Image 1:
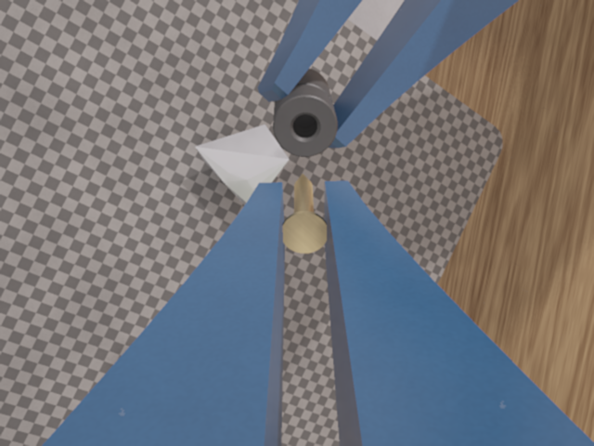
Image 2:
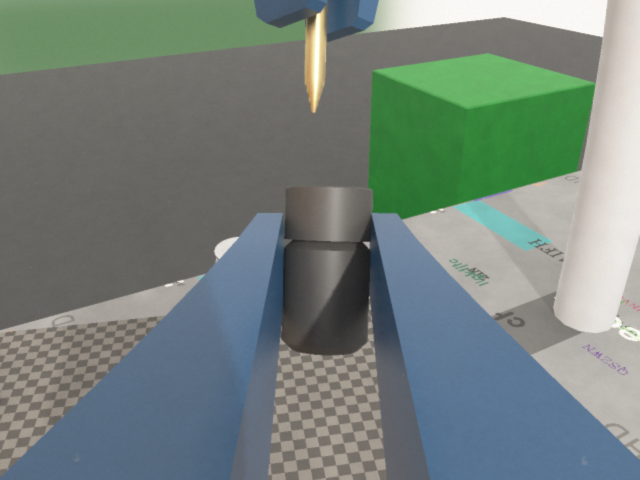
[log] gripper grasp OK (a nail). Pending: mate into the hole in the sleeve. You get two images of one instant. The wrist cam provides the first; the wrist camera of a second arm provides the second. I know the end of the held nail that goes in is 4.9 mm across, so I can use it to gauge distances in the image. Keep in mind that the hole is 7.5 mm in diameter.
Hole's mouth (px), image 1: [305, 127]
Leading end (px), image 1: [302, 174]
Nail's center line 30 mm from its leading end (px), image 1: [304, 230]
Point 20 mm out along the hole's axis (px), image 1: [307, 152]
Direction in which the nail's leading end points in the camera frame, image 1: [0.00, -0.50, 0.86]
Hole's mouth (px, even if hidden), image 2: [329, 188]
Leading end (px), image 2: [313, 112]
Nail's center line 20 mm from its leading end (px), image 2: [316, 27]
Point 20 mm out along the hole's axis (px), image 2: [332, 98]
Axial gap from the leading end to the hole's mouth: 18 mm
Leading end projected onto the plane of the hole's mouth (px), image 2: [311, 189]
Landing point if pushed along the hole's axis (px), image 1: [301, 150]
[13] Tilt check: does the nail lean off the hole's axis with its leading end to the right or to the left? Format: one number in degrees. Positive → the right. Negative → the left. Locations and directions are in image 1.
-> 1
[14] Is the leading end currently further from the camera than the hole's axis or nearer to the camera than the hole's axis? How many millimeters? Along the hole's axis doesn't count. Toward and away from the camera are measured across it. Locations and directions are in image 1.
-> Further, 7 mm
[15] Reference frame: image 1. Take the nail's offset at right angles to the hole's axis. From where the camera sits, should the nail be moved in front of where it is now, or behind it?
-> in front
